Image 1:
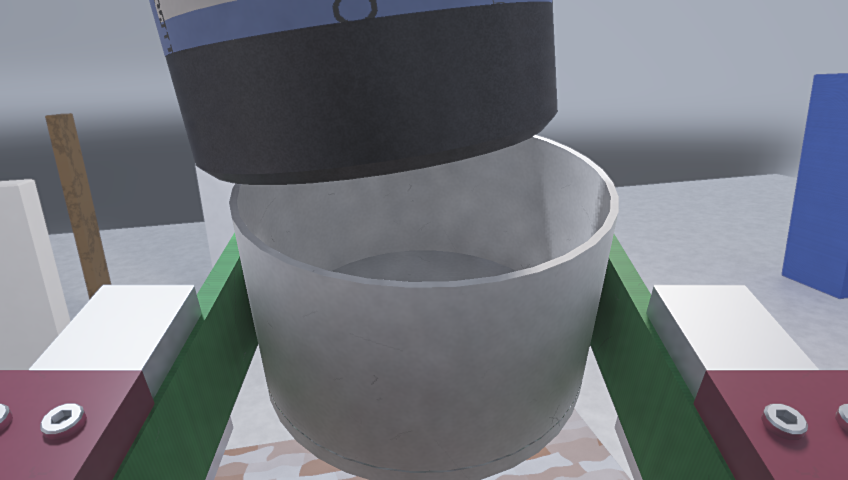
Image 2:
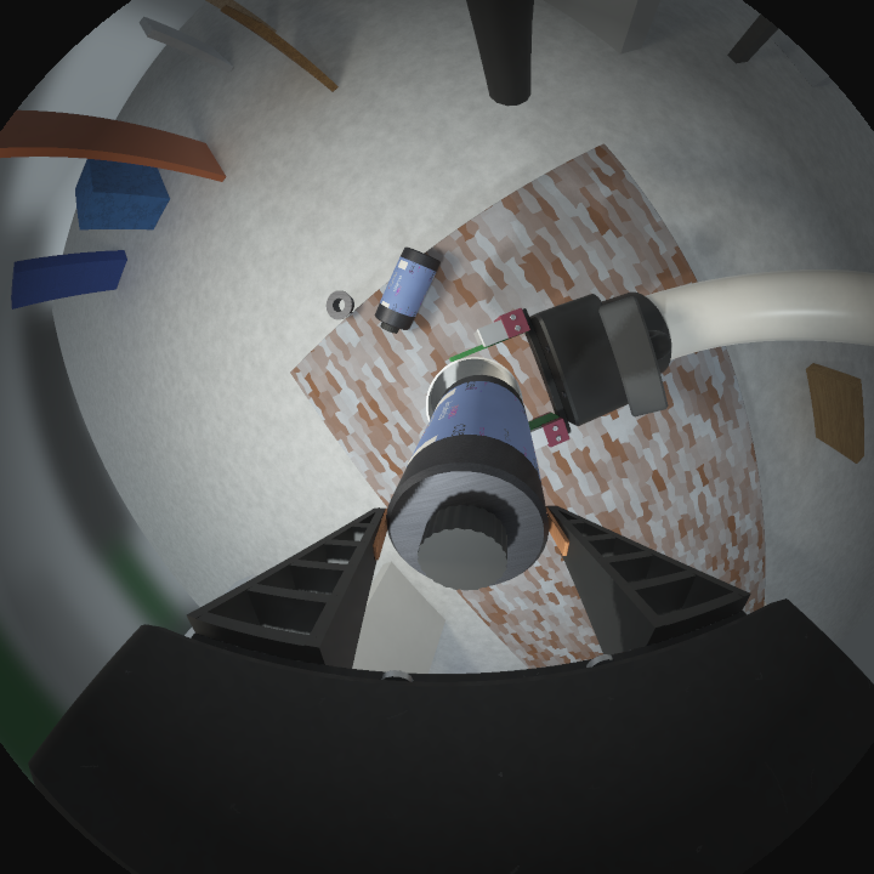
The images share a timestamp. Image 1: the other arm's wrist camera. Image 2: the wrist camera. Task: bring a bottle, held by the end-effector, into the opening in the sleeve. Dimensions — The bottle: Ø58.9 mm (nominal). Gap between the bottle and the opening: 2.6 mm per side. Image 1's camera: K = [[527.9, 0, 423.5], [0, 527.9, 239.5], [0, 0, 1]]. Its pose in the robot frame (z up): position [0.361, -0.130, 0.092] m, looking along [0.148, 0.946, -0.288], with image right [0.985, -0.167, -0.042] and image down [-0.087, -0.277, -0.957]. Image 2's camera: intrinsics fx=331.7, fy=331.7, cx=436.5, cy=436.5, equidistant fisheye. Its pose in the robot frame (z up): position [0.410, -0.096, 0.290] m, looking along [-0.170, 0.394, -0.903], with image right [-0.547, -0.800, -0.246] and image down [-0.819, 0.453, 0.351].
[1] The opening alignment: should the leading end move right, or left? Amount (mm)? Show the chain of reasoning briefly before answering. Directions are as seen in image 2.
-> Leading end at (481, 417), opening at (475, 406)
Gap along the axis ≈ 7.2 mm
Pushed straight in, it lands at (480, 415)
Its miss has a component of 5.5 px right
Scale that way ≈ 1.47 px/mm
Offset = 5.5 / 1.47 = 3.7 mm
Answer: left, 3.7 mm
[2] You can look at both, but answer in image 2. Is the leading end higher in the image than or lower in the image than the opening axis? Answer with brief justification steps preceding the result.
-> Leading end at (481, 417), opening at (475, 406)
Gap along the axis ≈ 7.2 mm
Pushed straight in, it lands at (480, 415)
Its miss has a component of 9.5 px down in the image
Scale that way ≈ 1.46 px/mm
Offset = 9.5 / 1.46 = 6.5 mm
Answer: lower
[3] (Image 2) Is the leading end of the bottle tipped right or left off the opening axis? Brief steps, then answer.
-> Leading end at (481, 417)
50 mm back along its center line: (477, 452)
If it were straight, that would be at (489, 434)
The difference has a component of 11.8 px left
At about 1.92 px/mm, that's 11.8 / 1.92 = 6.1 mm
Its back end leans asin(6.1 / 50) = 7° that way, so its leading end points right
Answer: right
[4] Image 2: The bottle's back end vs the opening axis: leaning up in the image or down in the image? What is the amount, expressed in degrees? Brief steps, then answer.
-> Leading end at (481, 417)
50 mm back along its center line: (477, 452)
If it were straight, that would be at (489, 434)
The difference has a component of 18.4 px down in the image
At about 1.88 px/mm, that's 18.4 / 1.88 = 9.8 mm
Its back end leans asin(9.8 / 50) = 11° that way, so its leading end points up in the image
Answer: down, 11°
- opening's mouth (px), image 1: (424, 178)
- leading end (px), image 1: (380, 141)
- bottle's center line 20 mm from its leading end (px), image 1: (360, 15)
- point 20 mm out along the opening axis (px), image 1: (424, 63)
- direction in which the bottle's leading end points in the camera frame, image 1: [0.13, 0.93, 0.33]
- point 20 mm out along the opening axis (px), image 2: (477, 410)
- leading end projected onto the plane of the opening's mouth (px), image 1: (382, 180)
